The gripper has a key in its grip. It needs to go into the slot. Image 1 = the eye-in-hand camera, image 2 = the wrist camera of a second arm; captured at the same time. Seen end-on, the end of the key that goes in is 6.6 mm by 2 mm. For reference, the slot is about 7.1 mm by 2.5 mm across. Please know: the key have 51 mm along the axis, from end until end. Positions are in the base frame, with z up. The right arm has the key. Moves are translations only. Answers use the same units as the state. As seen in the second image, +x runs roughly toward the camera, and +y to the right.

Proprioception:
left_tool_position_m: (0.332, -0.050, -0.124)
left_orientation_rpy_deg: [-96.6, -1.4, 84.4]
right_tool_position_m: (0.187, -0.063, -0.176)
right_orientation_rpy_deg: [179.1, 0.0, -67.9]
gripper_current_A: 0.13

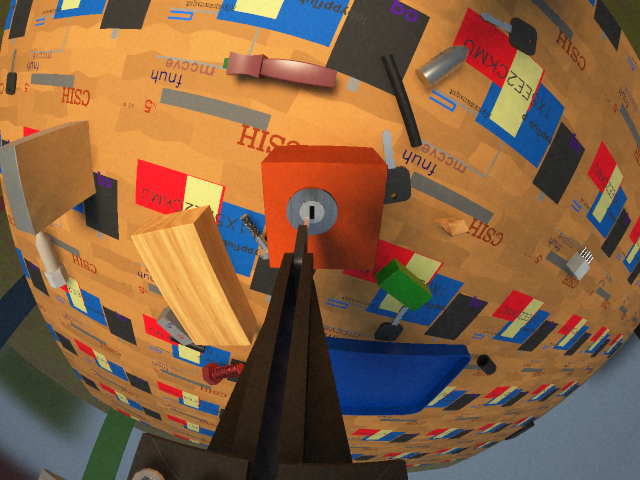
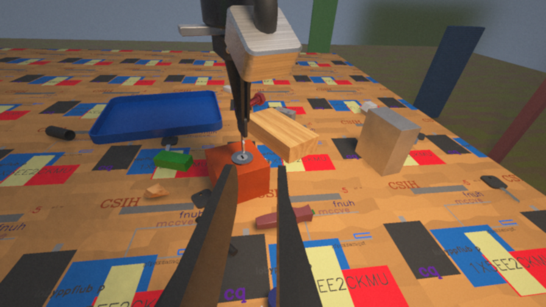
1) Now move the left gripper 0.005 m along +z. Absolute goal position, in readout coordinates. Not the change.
(0.332, -0.050, -0.119)
